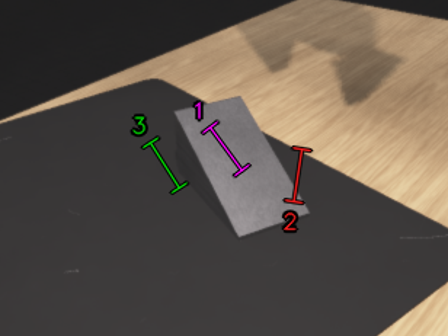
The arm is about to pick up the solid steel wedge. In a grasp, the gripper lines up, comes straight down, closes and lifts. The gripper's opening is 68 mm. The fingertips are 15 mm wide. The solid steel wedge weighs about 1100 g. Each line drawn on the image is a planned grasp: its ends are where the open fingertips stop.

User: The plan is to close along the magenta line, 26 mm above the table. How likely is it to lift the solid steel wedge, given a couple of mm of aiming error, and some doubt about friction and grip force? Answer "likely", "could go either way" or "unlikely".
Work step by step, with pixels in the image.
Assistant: Open fingertips: (210, 127) and (241, 170)
Way in: clear.
The fingers overlap it by 23 mm from their tips.
They meet a corner or a slope.
That's too steep for friction to hold.
Answer: unlikely
